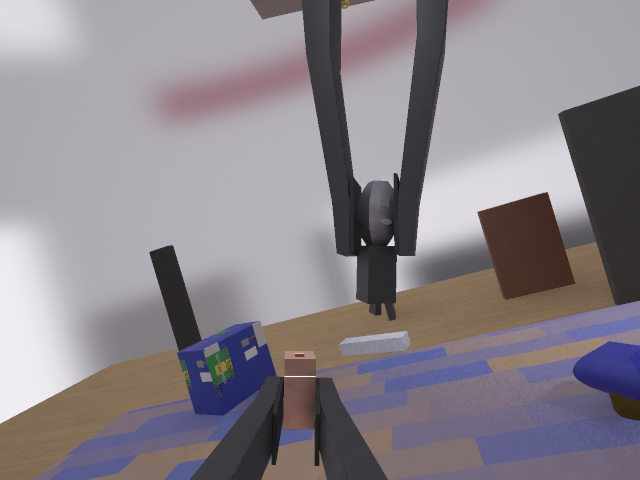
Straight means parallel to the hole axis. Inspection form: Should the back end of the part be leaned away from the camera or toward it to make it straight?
The back end should be leaned 5° away from the camera.
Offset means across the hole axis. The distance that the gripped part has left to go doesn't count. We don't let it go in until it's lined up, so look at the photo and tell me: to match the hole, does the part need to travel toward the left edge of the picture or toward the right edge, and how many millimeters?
Toward the left edge, 28 mm
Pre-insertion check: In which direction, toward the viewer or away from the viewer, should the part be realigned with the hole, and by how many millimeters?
Toward the viewer, 4 mm
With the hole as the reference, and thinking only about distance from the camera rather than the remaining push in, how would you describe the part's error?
Further from the camera than the target
